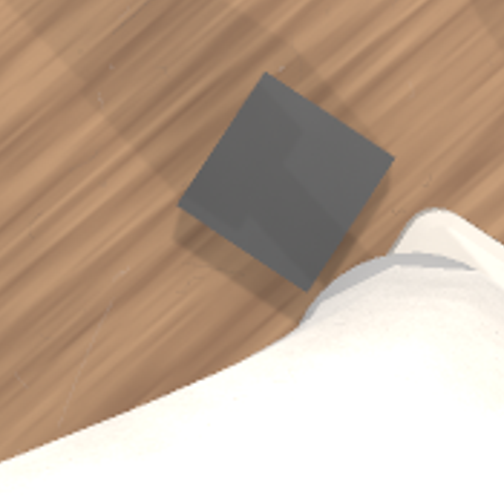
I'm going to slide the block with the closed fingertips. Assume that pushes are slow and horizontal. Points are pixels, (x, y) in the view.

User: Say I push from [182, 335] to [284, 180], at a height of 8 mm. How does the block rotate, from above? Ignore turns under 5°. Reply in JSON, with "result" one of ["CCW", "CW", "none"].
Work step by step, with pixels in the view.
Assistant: In the view, it goes mostly up.
The center of mass is at [286, 180].
The push's line passes through the center of mass.
Pushing up, through the center of mass, slides it with almost no turn.
Answer: {"result": "none"}
